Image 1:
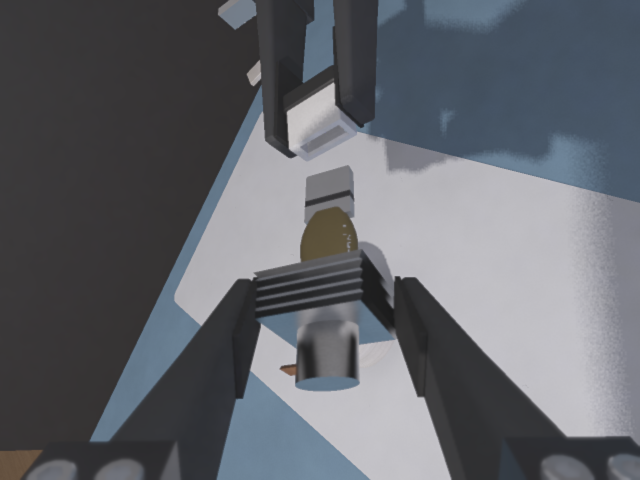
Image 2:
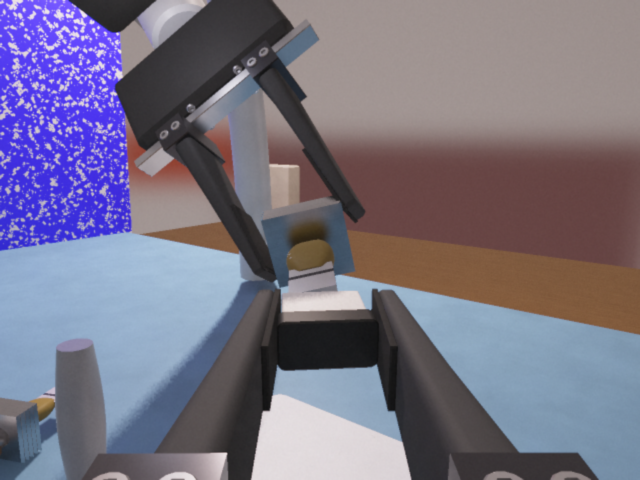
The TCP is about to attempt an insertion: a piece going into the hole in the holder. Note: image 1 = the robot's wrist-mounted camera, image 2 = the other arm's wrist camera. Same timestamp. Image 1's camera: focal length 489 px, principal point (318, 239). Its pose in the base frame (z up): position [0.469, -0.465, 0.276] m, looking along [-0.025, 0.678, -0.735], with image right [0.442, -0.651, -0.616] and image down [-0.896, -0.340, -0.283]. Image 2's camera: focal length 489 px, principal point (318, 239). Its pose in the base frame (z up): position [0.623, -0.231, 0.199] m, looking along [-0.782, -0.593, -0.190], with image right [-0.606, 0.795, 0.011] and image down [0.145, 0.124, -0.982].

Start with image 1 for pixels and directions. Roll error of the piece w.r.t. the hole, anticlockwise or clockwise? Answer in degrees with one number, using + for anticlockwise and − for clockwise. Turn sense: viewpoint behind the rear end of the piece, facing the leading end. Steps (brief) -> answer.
Across its leading end, its midline runs from (309, 179) to (350, 168)
Matched to the hole, that would run from (312, 182) to (347, 165)
So it's rolled about 13° clockwise
=> -13
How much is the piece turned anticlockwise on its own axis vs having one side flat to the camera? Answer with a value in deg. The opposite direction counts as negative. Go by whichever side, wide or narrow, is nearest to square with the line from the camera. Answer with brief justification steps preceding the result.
Across its leading end, its midline runs from (309, 179) to (350, 168)
Square to the camera, that would run from (307, 173) to (351, 174)
So it's rolled about 24° anticlockwise
=> 24
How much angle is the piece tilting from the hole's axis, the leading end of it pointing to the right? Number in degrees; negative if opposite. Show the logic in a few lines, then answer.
Leading end at (329, 173)
50 mm back along its center line: (328, 294)
If it were straight, that would be at (342, 298)
The difference has a component of 13.9 px to the left
At about 3.09 px/mm, that's 13.9 / 3.09 = 4.5 mm
Its rear end leans asin(4.5 / 50) = 5° that way, so its leading end points to the right
=> 5
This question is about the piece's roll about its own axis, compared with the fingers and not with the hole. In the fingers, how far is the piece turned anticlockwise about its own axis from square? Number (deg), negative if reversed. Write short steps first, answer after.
Across its leading end, its midline runs from (309, 179) to (350, 168)
Square in the fingers, that would run from (307, 173) to (351, 174)
So it's rolled about 25° anticlockwise
=> 25
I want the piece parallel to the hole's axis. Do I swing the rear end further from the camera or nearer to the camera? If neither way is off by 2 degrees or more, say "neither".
further
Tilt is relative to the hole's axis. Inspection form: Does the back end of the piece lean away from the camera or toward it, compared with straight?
The back end leans 5° toward the camera.
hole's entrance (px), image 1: (322, 141)
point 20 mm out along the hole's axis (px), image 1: (326, 183)
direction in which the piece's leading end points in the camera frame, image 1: [0.02, -0.84, 0.54]
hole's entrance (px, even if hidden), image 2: (320, 308)
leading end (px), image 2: (313, 294)
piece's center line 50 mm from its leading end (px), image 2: (309, 244)
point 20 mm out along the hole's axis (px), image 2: (315, 288)
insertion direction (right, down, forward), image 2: [0.08, 0.24, -0.97]
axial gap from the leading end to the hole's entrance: 15.6 mm
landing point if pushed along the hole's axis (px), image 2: (316, 311)
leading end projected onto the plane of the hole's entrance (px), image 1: (326, 141)
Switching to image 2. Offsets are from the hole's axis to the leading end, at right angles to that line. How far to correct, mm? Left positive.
-1.2 mm
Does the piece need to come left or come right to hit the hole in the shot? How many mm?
Right, 1.2 mm
